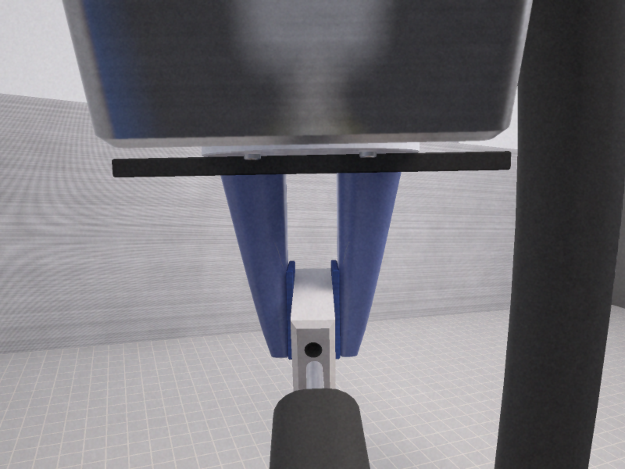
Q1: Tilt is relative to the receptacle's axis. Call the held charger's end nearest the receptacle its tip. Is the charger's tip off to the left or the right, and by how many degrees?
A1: The left, 2°
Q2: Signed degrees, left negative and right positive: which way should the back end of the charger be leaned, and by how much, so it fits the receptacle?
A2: -2°
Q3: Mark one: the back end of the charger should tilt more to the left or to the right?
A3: left
